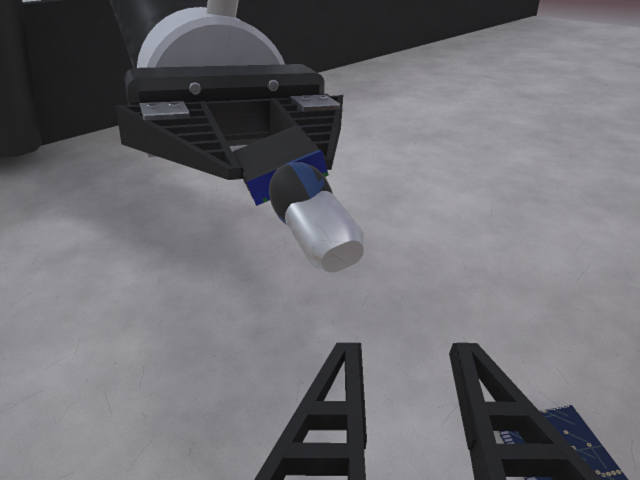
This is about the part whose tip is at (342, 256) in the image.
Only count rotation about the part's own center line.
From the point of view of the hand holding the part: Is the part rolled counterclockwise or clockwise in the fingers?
Clockwise
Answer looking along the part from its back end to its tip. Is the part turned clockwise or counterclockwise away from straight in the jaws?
Clockwise
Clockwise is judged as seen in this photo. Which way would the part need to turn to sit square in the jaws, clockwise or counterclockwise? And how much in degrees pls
Clockwise, 19.3 degrees
